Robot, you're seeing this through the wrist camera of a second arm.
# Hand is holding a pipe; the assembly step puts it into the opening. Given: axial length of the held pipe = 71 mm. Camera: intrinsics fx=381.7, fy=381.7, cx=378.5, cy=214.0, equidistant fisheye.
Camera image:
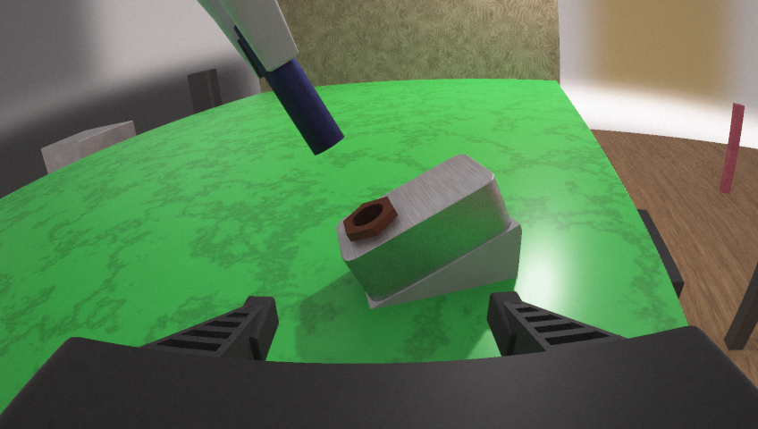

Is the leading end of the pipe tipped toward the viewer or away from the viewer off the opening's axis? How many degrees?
toward, 5 degrees

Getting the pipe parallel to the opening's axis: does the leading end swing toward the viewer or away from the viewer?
away

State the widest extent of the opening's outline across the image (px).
35 px

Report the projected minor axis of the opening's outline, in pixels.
15 px

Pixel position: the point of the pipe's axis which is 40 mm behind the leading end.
(283, 73)

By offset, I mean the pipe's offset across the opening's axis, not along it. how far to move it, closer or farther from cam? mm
closer, 3 mm

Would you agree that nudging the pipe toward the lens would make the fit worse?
No

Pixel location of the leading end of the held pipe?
(329, 145)

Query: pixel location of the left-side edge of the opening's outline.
(352, 223)

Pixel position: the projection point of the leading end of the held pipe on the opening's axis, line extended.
(327, 148)

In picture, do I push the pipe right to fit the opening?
No

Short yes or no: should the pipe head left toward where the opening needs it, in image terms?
Yes

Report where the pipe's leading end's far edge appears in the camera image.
(328, 143)

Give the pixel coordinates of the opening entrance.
(367, 214)

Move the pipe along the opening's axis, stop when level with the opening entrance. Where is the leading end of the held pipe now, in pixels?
(368, 210)
